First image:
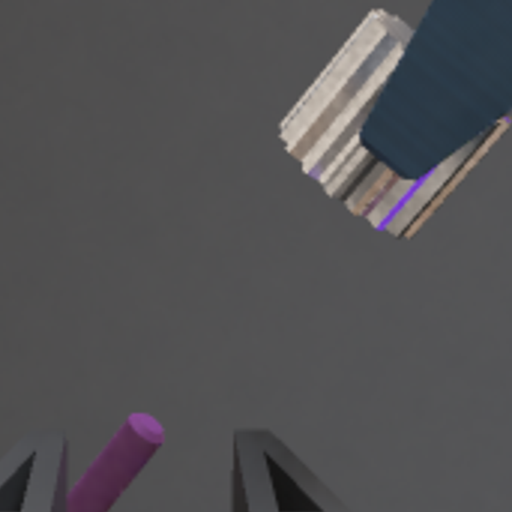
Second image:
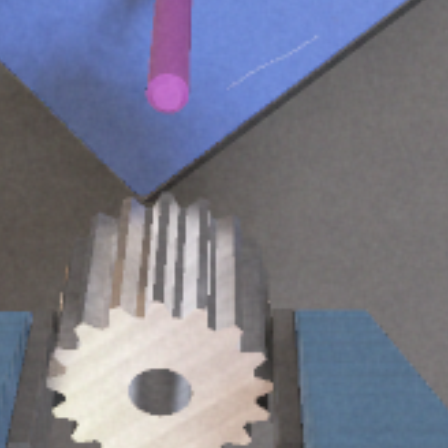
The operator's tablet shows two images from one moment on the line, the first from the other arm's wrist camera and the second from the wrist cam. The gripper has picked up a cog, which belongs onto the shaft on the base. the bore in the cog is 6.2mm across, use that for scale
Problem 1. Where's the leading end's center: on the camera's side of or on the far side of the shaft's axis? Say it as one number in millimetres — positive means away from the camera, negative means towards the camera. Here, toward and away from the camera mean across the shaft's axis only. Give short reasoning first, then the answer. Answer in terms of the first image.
The first image: leading end at [346, 180], shaft at [150, 423]
The second image: leading end at [167, 278], shaft at [167, 97]
Let g be the gap along the axis, d the offset away from the first image's camera, and s the offset to the right in the first image
s ≈ 0.2 mm
In the first image it looks 39.2 mm out along the axis: 0.91 g + 0.42 d = 39.2
In the second image it looks 1.2 mm across the axis (right is positive): 1.0 d + 0.05 s = 1.2
Solving: g = 42.5 mm, d = 1.2 mm
Answer: 1.2
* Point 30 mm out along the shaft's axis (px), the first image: [283, 257]
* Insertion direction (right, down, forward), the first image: [-0.57, 0.72, 0.40]
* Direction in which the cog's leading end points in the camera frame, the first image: [-0.58, 0.70, 0.41]
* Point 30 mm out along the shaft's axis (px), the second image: [160, 214]
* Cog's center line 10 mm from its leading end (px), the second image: [163, 337]
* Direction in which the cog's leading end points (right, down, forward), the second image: [0.03, -0.66, 0.75]
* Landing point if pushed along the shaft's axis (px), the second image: [176, 98]
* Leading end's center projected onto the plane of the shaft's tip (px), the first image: [154, 421]
